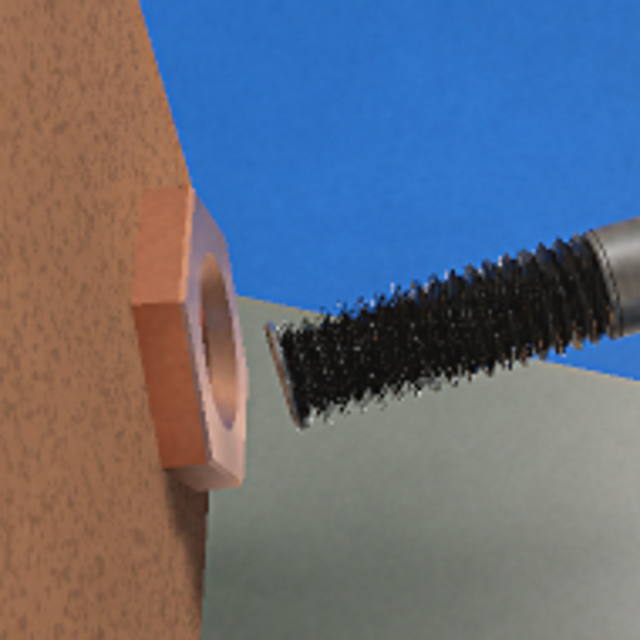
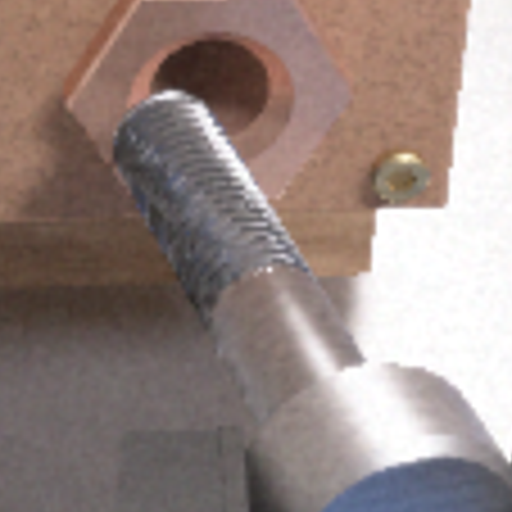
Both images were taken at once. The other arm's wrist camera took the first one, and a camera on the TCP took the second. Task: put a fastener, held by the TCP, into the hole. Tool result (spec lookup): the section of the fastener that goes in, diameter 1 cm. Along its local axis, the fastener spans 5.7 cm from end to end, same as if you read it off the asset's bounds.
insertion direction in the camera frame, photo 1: [-0.99, 0.10, -0.04]
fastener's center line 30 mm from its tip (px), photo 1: [618, 280]
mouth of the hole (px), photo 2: [211, 102]
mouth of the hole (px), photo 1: [219, 341]
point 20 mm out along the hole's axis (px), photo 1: [452, 319]
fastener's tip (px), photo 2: [163, 136]
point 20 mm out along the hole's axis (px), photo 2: [235, 233]
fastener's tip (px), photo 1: [280, 378]
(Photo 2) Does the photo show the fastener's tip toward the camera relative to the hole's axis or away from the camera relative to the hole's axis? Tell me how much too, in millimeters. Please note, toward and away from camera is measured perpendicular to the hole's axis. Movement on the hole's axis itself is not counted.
toward, 0.8 mm
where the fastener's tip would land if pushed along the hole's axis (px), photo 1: [217, 384]
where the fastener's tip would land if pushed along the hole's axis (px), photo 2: [158, 104]
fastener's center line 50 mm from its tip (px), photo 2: [367, 487]
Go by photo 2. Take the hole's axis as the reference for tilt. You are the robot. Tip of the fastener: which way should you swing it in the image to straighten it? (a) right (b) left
a
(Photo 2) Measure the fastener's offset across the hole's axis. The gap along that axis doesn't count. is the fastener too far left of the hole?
yes
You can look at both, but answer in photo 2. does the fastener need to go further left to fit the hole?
no
